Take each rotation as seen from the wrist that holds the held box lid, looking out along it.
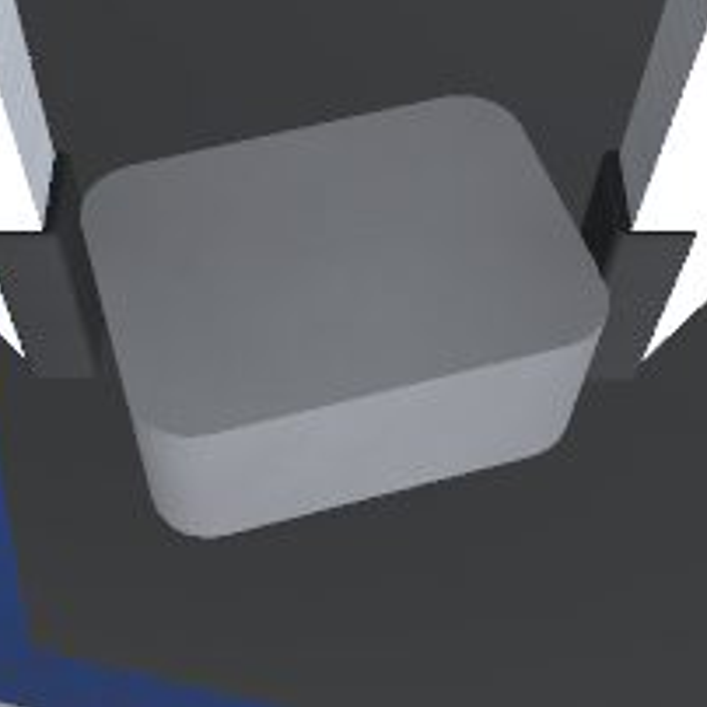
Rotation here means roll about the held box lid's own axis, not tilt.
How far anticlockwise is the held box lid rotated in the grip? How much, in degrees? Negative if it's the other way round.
17
